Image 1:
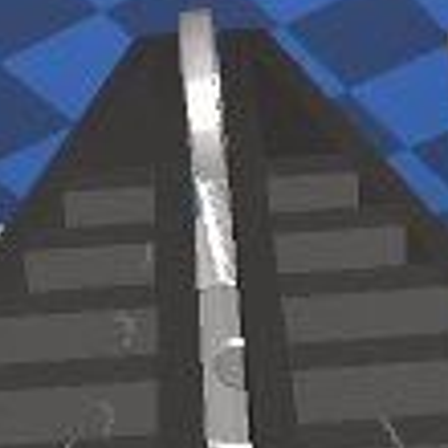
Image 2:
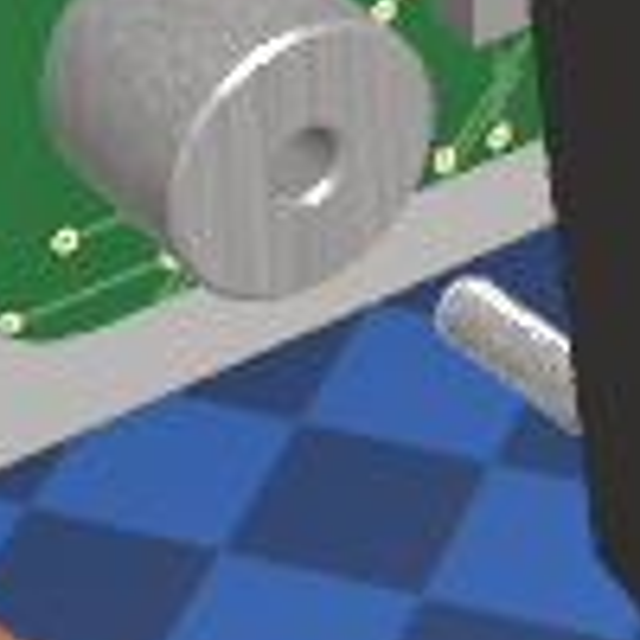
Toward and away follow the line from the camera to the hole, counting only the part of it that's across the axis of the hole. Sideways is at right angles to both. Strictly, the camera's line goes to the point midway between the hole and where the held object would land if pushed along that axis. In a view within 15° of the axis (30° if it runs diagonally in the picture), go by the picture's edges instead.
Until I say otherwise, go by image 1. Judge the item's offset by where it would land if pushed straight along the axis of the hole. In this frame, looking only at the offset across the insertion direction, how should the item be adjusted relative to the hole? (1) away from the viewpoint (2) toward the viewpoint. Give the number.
2
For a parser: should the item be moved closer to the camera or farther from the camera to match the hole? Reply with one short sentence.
It should be moved closer to the camera.
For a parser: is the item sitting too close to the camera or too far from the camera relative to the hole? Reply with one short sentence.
It is too far from the camera.
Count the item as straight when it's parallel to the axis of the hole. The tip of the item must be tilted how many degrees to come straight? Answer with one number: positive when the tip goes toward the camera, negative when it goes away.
-3°
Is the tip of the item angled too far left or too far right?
Too far right
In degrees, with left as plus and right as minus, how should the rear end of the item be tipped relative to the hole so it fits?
-7°
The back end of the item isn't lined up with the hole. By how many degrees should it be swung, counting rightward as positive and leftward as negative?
+7°
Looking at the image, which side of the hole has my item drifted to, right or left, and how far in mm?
Left, 1.1 mm
